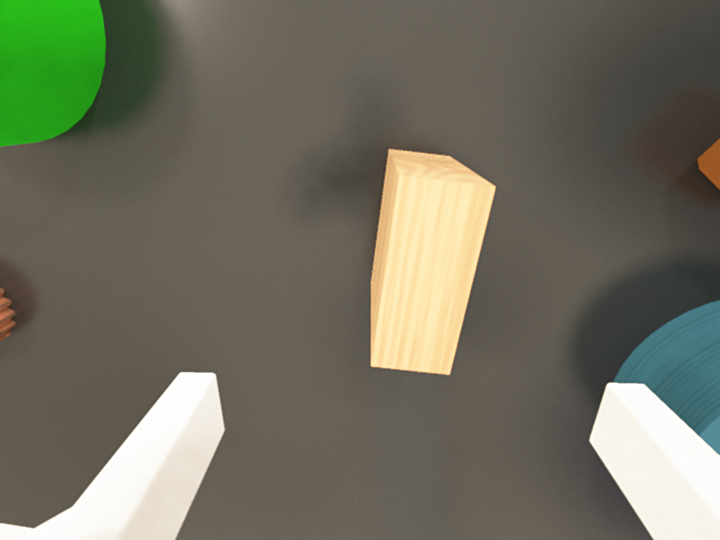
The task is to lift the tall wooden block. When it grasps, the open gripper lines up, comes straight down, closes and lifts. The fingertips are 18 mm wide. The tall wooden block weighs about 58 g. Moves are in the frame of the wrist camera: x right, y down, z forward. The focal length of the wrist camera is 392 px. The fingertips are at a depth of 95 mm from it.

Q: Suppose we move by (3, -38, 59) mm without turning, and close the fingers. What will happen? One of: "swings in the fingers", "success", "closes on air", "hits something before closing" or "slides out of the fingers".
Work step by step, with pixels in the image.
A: Open fingertips: (281, 256) and (513, 261)
Their height above the table: 23 mm
Way in: clear.
The fingers overlap it by 41 mm from their tips.
Width at the pads: 26 mm
Once gripped, the pads press on it head-on.
Weight: about 58 g
Center of mass: (415, 247), 8 mm horizontally from the middle of where it's gripped
The pads can hold that.
Answer: success

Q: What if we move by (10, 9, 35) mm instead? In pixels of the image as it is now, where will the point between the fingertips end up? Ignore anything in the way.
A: (423, 398)
